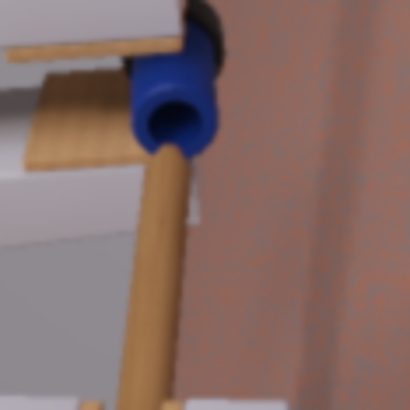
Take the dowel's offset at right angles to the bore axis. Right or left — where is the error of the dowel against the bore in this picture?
Left
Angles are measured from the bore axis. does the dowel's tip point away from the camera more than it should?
no
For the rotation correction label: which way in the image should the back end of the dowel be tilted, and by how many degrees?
Right, 5°
